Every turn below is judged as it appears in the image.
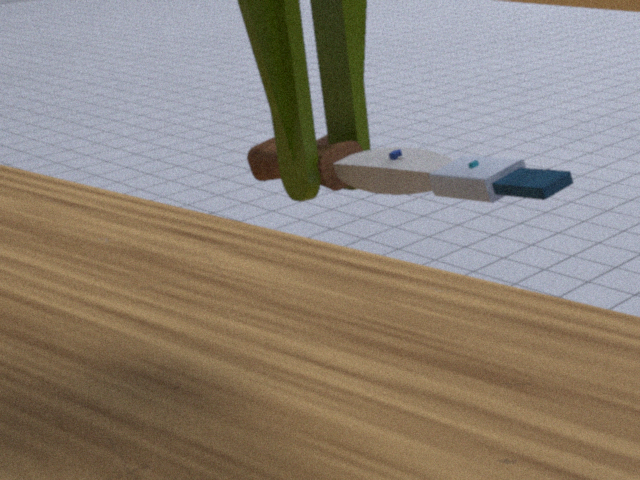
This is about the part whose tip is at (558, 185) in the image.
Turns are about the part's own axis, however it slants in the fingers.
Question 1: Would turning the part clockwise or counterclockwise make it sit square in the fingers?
Clockwise

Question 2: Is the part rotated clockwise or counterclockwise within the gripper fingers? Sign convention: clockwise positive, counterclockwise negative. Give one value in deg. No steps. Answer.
-13
